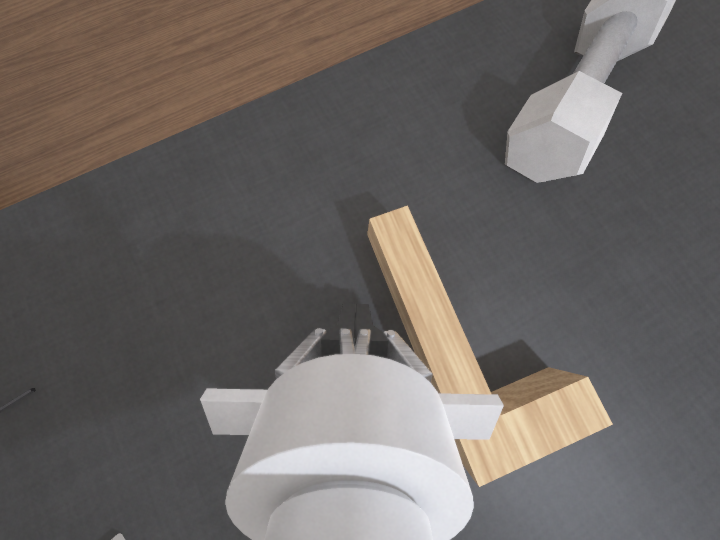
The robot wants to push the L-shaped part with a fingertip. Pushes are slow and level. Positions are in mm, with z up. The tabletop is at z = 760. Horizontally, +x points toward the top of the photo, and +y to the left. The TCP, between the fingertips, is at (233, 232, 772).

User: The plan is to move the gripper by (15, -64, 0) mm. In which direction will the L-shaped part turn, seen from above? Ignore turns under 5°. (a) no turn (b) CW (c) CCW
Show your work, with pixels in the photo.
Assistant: The push goes from (355, 316) to (444, 294).
In the photo, it goes mostly right.
The center of mass is at (458, 350).
The push's line passes above the center of mass.
Pushing right, above the center of mass, turns it clockwise.
Answer: b

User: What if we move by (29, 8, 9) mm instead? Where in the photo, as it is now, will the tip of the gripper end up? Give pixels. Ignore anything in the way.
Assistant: (343, 273)

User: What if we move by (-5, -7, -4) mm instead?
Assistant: (365, 322)
